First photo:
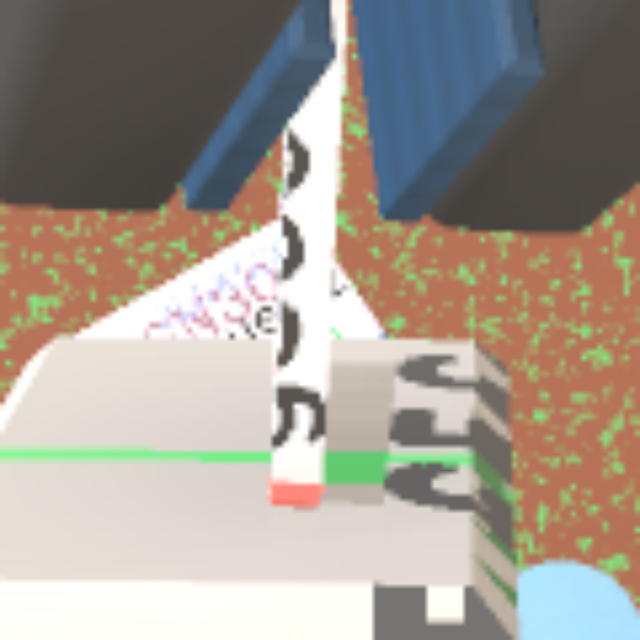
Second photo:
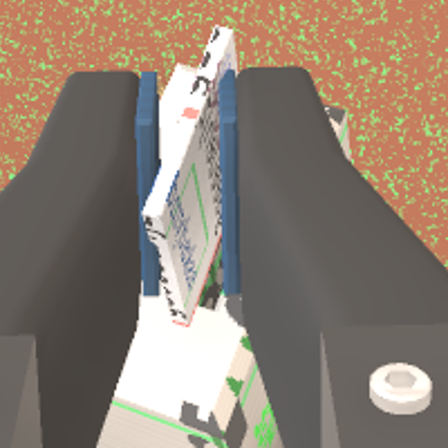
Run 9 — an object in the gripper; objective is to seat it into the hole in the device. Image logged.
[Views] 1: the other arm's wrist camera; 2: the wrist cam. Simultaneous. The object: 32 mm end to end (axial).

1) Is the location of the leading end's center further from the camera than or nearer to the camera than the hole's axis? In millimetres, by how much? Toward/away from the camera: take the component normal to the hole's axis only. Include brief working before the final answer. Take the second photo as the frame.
The second photo: leading end at (212, 237), hole at (240, 215)
The first photo: leading end at (294, 434), hole at (347, 427)
Let g be the gap along the axis, d the offset away from the second photo's camera, and s the offset to the right in the second photo
s ≈ -4.3 mm
In the second photo it looks -1.7 mm out along the axis: 0.44 g + 0.9 d + 0.03 s = -1.7
In the first photo it looks -0.3 mm out along the axis: 0.97 g + 0.21 d + 0.14 s = -0.3
Solving: g = 0.8 mm, d = -2.1 mm
Answer: 2.1 mm nearer

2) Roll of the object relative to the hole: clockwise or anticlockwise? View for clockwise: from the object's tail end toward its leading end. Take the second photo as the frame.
Anticlockwise

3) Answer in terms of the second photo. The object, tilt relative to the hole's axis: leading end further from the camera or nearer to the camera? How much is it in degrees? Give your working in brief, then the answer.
Leading end at (212, 237)
30 mm back along its center line: (191, 125)
If it were straight, that would be at (177, 121)
The difference has a component of 6.8 px nearer to the camera
At about 7.89 px/mm, that's 6.8 / 7.89 = 0.9 mm
Its tail end leans asin(0.9 / 30) = 2° that way, so its leading end points further from the camera
Answer: 2° further

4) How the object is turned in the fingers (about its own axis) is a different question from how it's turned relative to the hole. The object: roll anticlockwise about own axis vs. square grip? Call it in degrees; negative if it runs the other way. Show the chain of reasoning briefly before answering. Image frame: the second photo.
Across its leading end, its midline runs from (204, 235) to (220, 239)
Square in the fingers, that would run from (204, 237) to (220, 236)
So it's rolled about 20° clockwise
Answer: -20
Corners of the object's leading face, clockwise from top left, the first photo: (272, 370), (315, 372), (320, 509), (269, 507)
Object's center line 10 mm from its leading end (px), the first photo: (305, 213)
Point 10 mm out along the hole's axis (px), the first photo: (347, 212)
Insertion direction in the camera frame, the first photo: [0.00, 0.95, 0.31]
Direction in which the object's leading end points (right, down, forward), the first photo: [-0.05, 0.95, 0.31]
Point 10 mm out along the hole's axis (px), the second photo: (232, 180)
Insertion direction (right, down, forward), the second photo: [0.12, 0.62, 0.77]
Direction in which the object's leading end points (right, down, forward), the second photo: [0.07, 0.61, 0.79]
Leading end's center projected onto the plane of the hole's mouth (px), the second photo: (213, 239)
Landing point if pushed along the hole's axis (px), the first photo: (294, 450)

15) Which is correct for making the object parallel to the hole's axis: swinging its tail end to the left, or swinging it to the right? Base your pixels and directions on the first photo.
Left

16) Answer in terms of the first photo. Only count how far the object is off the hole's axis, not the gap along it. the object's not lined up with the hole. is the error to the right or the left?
to the left

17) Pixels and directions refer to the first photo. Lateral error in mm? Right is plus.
-2.4 mm
